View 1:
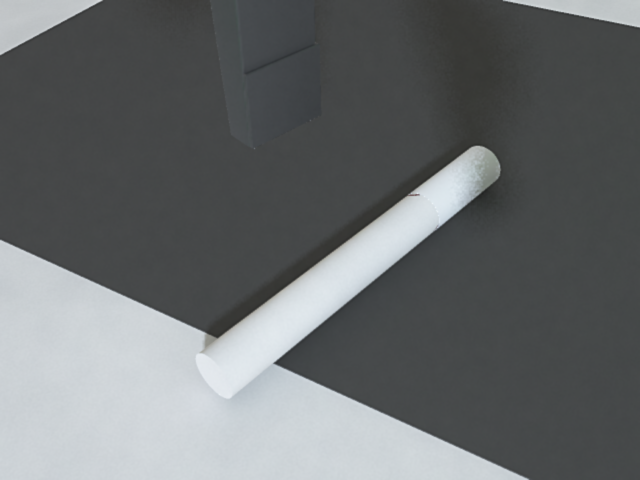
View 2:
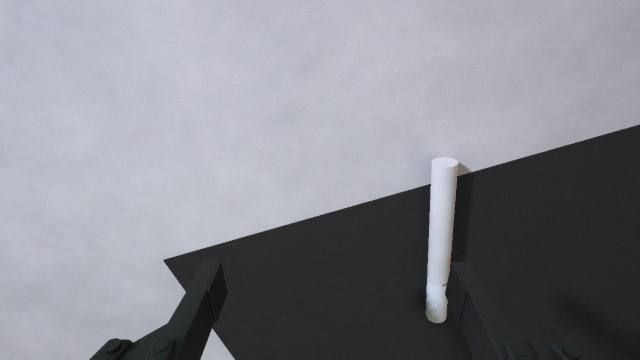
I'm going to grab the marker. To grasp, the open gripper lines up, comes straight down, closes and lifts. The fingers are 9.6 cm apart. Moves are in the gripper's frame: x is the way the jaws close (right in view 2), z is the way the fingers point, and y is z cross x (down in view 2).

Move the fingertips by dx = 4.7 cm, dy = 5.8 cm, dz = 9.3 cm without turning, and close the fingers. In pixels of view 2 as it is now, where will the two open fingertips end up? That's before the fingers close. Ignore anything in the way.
(331, 246) and (459, 247)

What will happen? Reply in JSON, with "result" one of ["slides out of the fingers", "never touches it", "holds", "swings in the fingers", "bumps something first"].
{"result": "holds"}
